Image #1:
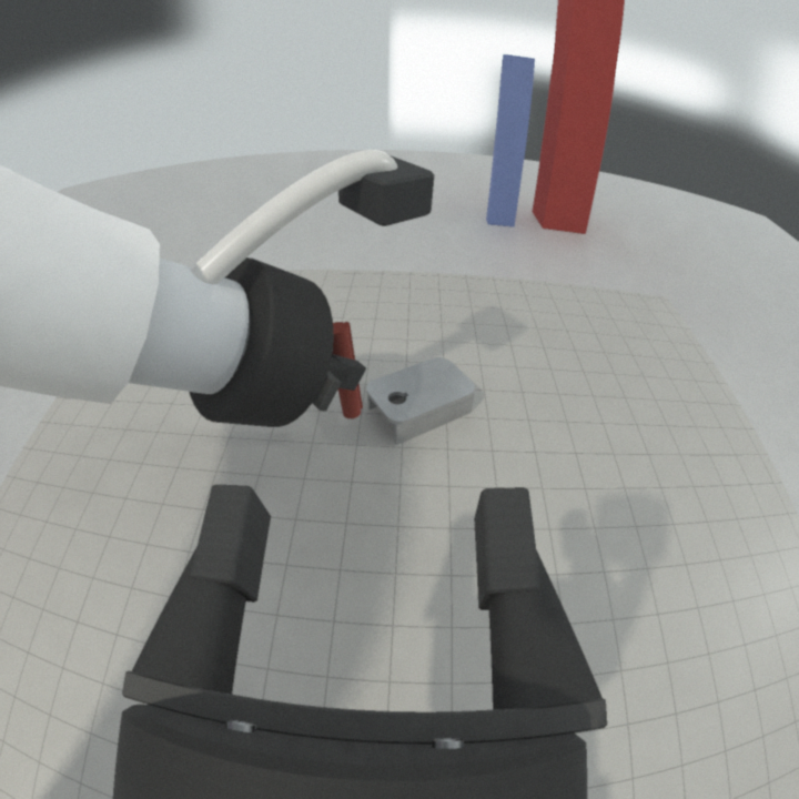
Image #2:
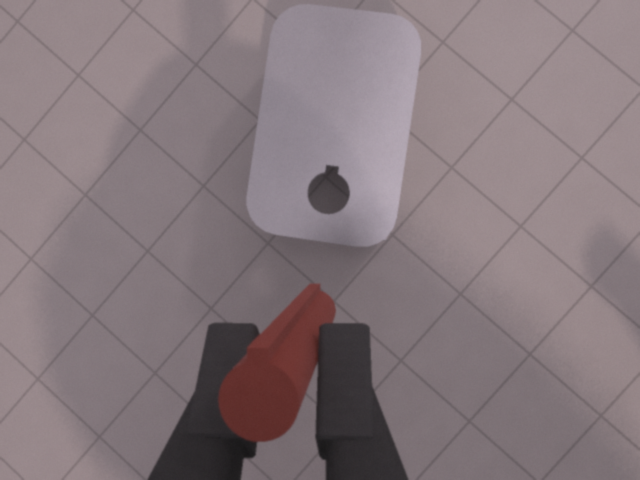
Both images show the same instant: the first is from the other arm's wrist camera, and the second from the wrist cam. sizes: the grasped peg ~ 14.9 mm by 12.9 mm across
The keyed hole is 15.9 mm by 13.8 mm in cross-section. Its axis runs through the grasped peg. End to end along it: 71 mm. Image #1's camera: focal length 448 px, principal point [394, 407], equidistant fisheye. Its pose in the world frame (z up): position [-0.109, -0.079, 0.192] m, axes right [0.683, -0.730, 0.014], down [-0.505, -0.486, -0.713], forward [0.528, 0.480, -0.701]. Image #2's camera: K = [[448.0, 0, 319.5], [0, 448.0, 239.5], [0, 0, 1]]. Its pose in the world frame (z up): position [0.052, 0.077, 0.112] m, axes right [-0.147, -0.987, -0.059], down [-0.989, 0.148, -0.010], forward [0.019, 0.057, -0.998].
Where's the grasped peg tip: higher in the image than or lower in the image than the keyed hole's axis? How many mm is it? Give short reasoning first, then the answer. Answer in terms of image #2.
Leading end at [315, 310], keyed hole at [328, 192]
Gap along the axis ≈ 4.6 mm
Pushed straight in, it lands at [316, 308]
Its miss has a component of 115.2 px down in the image
Scale that way ≈ 3.09 px/mm
Offset = 115.2 / 3.09 = 37.3 mm
Answer: Lower, 37.3 mm

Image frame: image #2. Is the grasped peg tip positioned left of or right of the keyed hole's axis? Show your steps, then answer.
Leading end at [315, 310], keyed hole at [328, 192]
Gap along the axis ≈ 4.6 mm
Pushed straight in, it lands at [316, 308]
Its miss has a component of 12.2 px left
Scale that way ≈ 3.09 px/mm
Offset = 12.2 / 3.09 = 3.9 mm
Answer: Left

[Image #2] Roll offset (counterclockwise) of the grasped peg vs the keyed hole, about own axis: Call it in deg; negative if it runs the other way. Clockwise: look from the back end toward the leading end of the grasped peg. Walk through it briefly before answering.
Across its leading end, its midline runs from [295, 310] to [335, 310]
Matched to the keyed hole, that would run from [295, 306] to [335, 313]
So it's rolled about 9° counterclockwise
Answer: 9

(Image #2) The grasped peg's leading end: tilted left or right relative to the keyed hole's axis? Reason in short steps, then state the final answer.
Leading end at [315, 310]
50 mm back along its center line: [284, 360]
If it were straight, that would be at [298, 346]
The difference has a component of 14.1 px left
At about 4.92 px/mm, that's 14.1 / 4.92 = 2.9 mm
Its back end leans asin(2.9 / 50) = 3° that way, so its leading end points right
Answer: Right

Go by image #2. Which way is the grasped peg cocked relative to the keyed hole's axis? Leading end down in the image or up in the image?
Up

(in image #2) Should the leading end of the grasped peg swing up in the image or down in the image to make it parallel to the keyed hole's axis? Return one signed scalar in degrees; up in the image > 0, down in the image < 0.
-3
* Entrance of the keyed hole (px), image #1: [397, 397]
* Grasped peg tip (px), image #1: [351, 412]
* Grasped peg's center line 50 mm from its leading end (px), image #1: [341, 355]
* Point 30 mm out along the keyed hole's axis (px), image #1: [397, 366]
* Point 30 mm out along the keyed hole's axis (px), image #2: [323, 179]
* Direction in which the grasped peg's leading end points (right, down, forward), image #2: [0.12, -0.05, 0.99]
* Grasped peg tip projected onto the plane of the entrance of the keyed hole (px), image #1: [352, 417]
